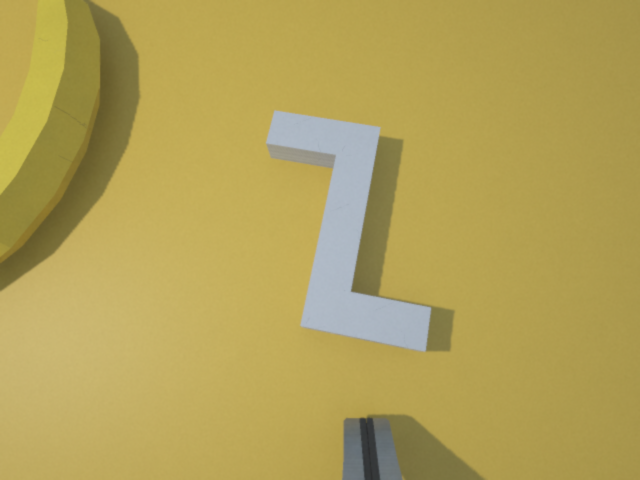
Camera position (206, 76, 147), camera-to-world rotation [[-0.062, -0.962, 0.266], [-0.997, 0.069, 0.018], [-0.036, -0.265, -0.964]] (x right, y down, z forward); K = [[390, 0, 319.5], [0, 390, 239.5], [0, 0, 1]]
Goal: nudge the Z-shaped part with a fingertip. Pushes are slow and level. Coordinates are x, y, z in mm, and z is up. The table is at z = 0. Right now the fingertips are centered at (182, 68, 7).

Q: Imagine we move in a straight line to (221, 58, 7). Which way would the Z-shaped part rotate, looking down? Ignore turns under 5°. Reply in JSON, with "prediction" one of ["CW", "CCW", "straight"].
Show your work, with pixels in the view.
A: The push goes from (365, 421) to (383, 300).
In the view, it goes mostly up.
The center of mass is at (342, 225).
The push's line passes right of the center of mass.
Pushing up, right of the center of mass, turns it counterclockwise.
Answer: {"prediction": "CCW"}
